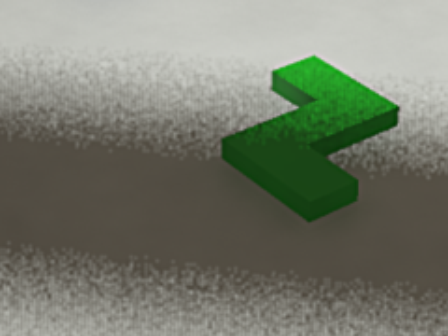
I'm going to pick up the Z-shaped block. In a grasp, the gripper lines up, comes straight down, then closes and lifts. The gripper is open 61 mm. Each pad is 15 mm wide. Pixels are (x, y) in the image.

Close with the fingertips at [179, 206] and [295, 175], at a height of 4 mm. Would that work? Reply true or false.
false
